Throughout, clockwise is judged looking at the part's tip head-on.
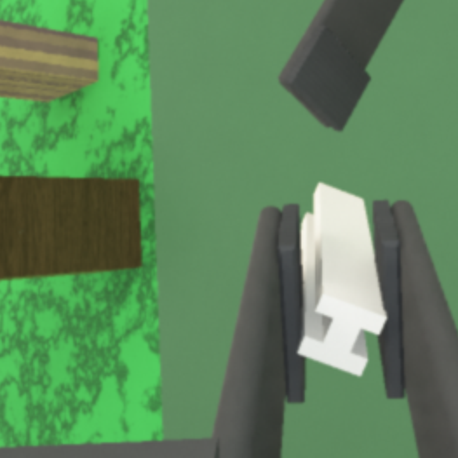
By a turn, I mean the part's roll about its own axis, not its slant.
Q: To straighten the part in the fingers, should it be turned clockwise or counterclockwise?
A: Clockwise
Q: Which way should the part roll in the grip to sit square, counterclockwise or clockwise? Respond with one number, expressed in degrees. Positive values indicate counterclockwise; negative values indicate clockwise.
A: -25
